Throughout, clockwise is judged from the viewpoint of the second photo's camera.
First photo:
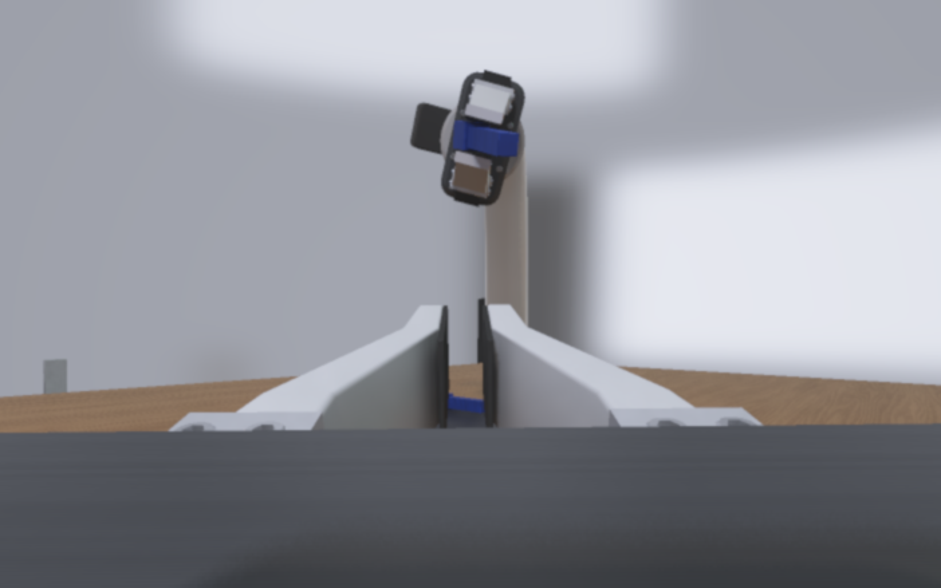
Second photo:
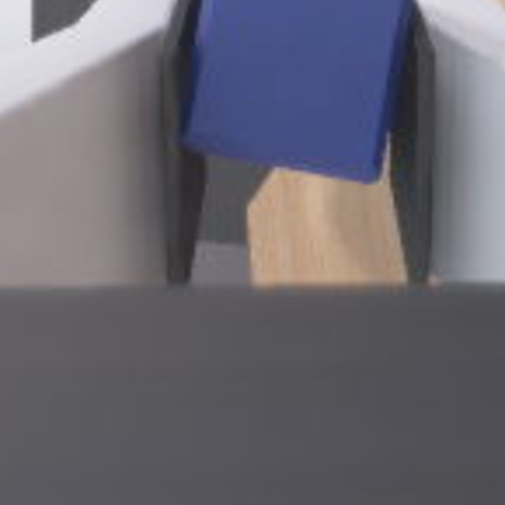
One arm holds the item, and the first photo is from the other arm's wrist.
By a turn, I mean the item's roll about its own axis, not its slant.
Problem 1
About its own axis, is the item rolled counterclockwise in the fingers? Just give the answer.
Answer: No

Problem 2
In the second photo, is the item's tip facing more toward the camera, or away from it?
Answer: Away
